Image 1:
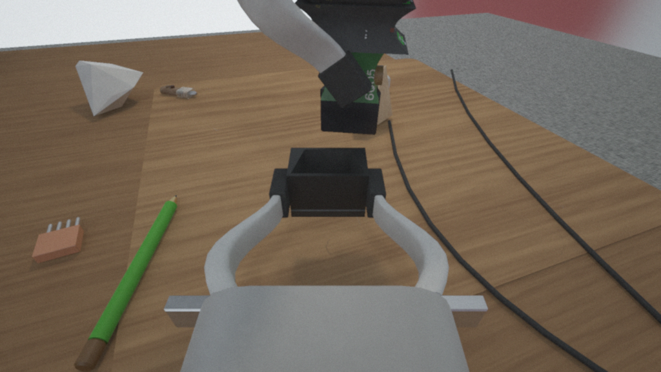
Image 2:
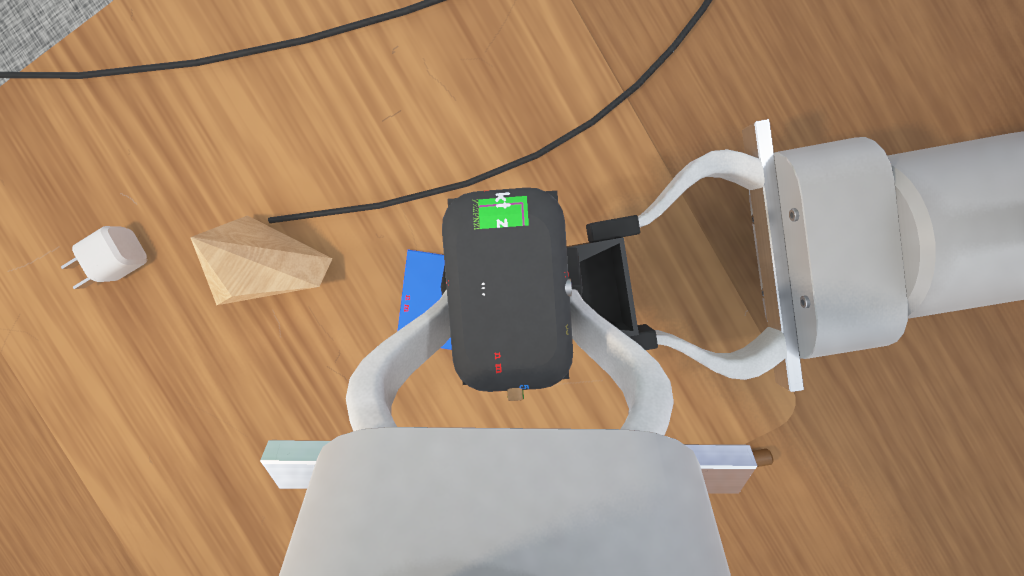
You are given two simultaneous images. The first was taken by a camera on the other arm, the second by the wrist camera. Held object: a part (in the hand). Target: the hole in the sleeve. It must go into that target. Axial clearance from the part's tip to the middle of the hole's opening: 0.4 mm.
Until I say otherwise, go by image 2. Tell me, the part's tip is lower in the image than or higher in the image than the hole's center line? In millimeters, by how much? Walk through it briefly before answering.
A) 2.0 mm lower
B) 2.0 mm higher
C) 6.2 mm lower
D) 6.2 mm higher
Tip at (517, 276), hole at (602, 291)
Gap along the axis ≈ 0.4 mm
Pushed straight in, it lands at (517, 276)
Its miss has a component of 15.4 px up in the image
Scale that way ≈ 2.49 px/mm
Offset = 15.4 / 2.49 = 6.2 mm
Answer: D
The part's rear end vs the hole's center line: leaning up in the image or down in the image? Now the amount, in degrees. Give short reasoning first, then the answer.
Tip at (517, 276)
50 mm back along its center line: (511, 285)
If it were straight, that would be at (515, 286)
The difference has a component of 1.1 px up in the image
At about 3.32 px/mm, that's 1.1 / 3.32 = 0.3 mm
Its rear end leans asin(0.3 / 50) = 0° that way
Answer: 0°
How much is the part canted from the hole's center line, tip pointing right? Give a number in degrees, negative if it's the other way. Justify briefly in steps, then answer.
Tip at (517, 276)
50 mm back along its center line: (511, 285)
If it were straight, that would be at (515, 286)
The difference has a component of 3.9 px left
At about 3.33 px/mm, that's 3.9 / 3.33 = 1.2 mm
Its rear end leans asin(1.2 / 50) = 1° that way, so its tip points right
Answer: 1
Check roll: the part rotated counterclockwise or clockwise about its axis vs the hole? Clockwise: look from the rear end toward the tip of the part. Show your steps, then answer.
Across its tip, its midline runs from (498, 277) to (536, 274)
Matched to the hole, that would run from (498, 279) to (536, 272)
So it's rolled about 6° clockwise
Answer: Clockwise
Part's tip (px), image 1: (349, 126)
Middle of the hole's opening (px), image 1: (327, 161)
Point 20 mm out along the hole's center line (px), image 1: (327, 126)
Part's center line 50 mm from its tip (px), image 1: (353, 34)
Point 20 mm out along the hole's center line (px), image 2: (610, 296)
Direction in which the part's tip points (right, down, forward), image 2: [0.04, -0.09, 1.00]
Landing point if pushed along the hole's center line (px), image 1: (349, 126)
